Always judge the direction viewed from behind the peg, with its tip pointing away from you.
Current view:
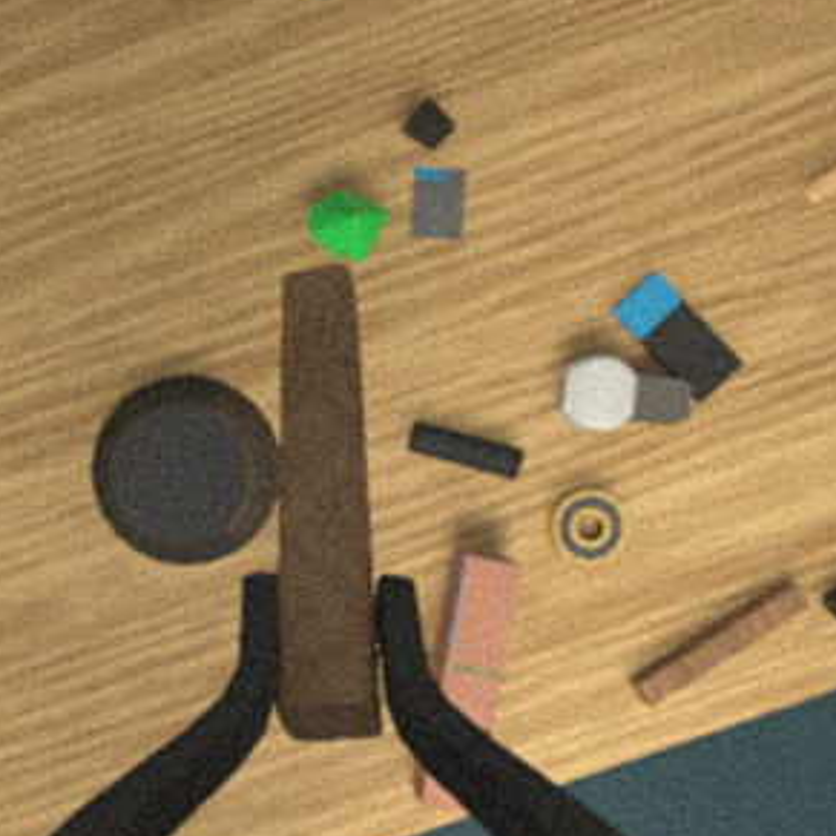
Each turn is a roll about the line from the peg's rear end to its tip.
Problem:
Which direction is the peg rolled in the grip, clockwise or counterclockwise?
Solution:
counterclockwise

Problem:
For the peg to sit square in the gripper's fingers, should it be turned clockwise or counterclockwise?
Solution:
clockwise
